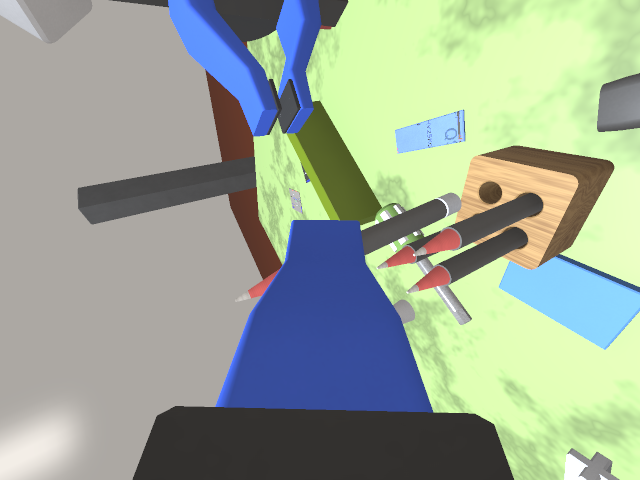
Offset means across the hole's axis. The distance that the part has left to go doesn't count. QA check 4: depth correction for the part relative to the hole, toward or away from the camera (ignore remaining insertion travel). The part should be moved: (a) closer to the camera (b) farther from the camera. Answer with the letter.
b

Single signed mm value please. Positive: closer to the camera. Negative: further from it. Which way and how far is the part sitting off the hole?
2

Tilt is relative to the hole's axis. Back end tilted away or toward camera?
away

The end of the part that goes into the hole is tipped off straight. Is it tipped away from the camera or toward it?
toward

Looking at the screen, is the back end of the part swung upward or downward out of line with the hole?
downward

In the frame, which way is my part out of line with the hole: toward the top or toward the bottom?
top

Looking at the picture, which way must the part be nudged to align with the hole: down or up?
Down

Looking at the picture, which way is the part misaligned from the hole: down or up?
Up
